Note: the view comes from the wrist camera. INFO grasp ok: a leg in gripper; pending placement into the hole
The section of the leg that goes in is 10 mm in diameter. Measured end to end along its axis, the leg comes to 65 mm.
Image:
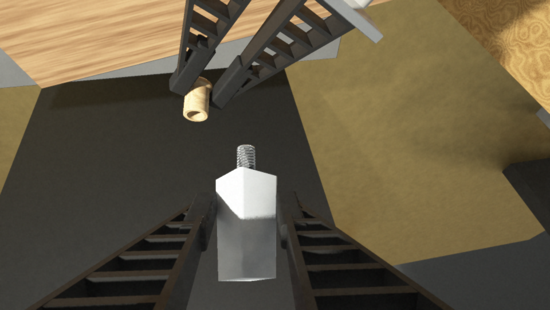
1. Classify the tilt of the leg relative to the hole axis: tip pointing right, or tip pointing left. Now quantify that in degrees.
0 degrees
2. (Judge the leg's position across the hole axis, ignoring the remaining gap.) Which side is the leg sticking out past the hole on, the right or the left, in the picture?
right
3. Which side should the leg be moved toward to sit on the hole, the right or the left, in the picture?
left
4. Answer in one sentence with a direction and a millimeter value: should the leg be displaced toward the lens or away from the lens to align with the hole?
It should be displaced 18.6 mm away from the lens.
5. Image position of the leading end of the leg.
[246, 148]
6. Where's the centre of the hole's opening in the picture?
[195, 115]
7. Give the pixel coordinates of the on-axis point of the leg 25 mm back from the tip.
[246, 193]
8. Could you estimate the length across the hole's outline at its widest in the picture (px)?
18
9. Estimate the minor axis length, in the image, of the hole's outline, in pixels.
9
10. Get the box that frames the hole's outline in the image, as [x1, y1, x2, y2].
[186, 111, 204, 120]
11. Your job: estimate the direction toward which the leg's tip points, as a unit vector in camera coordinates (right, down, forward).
[-0.04, -0.91, 0.42]
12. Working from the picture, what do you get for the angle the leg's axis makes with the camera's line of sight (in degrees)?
64
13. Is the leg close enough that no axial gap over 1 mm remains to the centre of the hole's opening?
no
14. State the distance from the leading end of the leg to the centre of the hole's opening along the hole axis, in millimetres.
29.4
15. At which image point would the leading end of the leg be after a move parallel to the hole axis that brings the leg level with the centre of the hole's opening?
[246, 102]
